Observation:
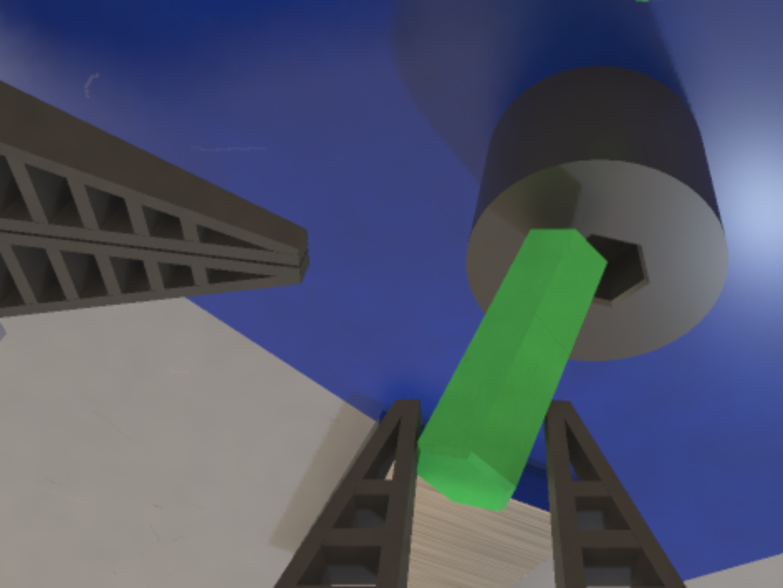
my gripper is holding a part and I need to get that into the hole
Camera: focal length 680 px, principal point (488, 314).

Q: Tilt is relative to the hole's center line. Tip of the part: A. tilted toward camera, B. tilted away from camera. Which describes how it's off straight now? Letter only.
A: A
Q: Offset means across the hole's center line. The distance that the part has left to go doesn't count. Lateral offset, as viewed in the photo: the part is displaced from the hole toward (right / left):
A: Left
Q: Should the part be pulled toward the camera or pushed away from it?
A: pushed
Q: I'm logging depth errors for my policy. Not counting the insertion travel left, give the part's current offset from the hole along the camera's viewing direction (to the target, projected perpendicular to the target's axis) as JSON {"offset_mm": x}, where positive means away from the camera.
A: {"offset_mm": -11}
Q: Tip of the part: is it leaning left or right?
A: Right.
